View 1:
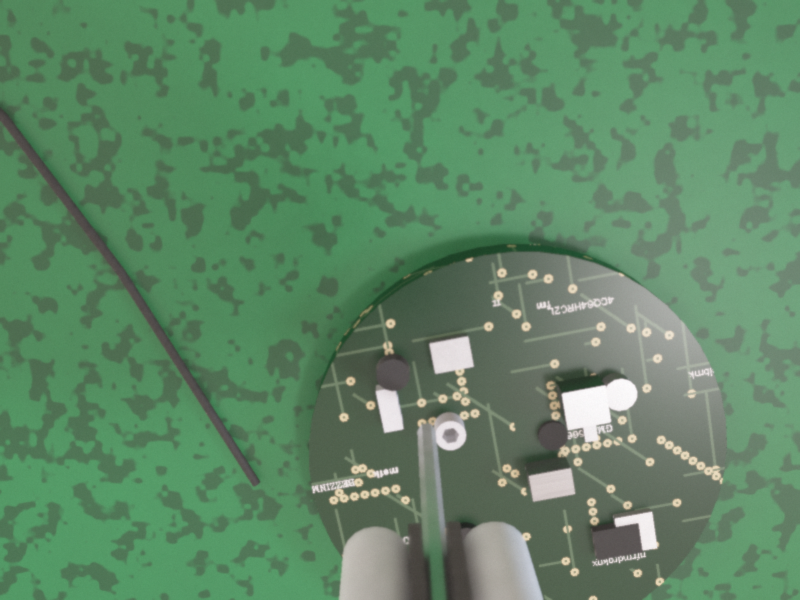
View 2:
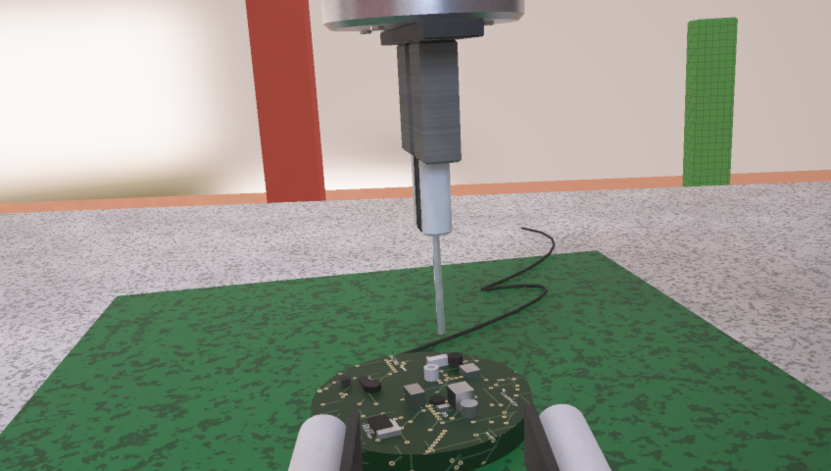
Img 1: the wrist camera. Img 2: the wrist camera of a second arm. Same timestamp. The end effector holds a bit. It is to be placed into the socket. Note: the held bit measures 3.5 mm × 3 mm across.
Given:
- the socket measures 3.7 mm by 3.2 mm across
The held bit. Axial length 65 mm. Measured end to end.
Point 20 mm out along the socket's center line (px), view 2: (428, 322)
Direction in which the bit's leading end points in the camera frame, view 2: [0.07, 0.97, 0.23]
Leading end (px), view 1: (426, 430)
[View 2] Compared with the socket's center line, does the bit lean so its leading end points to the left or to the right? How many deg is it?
Right, 1°
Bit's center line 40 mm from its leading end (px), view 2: (435, 243)
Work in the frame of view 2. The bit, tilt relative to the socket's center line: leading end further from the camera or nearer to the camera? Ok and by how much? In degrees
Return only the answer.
0°
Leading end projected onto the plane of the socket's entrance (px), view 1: (424, 407)
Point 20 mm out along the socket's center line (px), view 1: (457, 476)
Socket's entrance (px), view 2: (431, 367)
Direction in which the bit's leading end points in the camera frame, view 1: [0.00, -0.25, 0.97]
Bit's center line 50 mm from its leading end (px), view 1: (436, 568)
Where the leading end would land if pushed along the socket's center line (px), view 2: (442, 360)
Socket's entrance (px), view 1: (450, 435)
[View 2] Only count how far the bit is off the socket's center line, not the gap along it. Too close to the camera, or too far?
Too far.
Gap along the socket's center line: 12.4 mm
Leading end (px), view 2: (441, 333)
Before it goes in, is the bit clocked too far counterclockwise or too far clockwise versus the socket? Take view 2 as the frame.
clockwise
